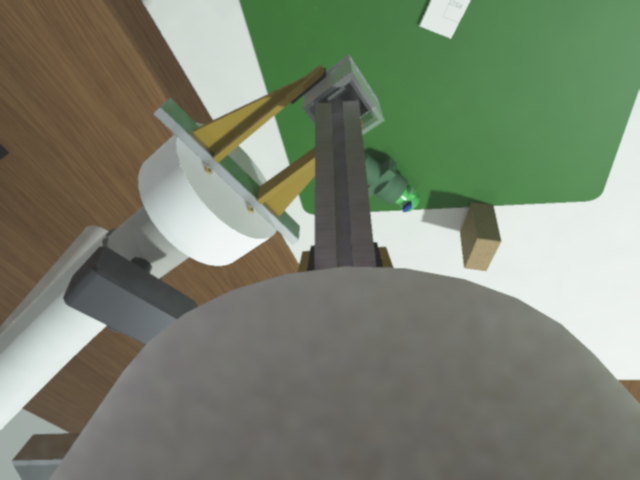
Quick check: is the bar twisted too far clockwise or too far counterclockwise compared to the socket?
clockwise
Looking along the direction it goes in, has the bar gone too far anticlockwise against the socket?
No
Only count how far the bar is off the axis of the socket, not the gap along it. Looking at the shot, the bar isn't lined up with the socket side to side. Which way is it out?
Left
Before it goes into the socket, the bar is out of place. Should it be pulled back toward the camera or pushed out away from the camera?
Pulled back
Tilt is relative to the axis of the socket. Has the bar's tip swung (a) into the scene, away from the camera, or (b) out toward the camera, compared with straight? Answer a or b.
b
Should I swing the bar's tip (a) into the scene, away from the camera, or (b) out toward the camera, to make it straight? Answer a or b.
a
